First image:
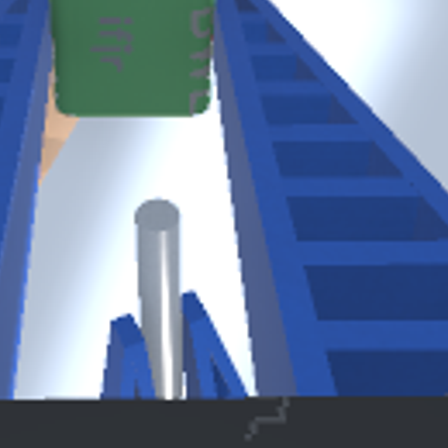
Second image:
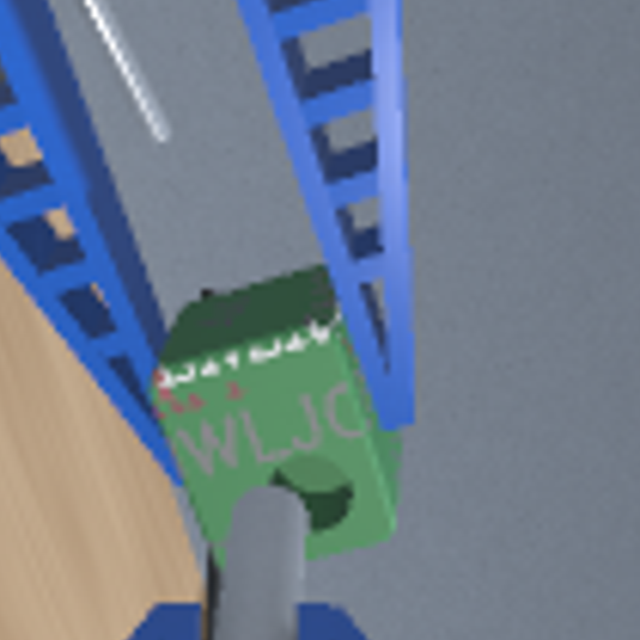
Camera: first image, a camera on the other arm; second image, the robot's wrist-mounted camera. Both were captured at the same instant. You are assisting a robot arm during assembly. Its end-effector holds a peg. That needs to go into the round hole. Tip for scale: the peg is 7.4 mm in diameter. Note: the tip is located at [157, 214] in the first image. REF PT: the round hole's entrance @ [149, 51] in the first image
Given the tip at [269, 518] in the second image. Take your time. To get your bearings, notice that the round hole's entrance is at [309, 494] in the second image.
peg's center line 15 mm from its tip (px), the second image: [260, 603]
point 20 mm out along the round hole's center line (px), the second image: [293, 581]
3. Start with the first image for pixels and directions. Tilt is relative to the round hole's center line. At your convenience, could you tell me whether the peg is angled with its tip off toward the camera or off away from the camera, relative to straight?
Toward
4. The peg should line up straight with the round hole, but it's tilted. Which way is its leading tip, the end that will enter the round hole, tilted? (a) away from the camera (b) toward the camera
b
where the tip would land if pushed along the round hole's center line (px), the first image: [158, 84]
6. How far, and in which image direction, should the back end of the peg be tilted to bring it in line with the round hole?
2° to the left
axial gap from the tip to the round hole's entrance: 24.8 mm
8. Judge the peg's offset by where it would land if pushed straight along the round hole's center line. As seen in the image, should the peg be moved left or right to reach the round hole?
Left
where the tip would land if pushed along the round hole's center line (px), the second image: [293, 414]
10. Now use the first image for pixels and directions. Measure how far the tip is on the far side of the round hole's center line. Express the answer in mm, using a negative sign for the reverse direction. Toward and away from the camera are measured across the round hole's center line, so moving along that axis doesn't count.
-9.7
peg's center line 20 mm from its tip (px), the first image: [160, 300]
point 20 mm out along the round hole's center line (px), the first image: [149, 153]
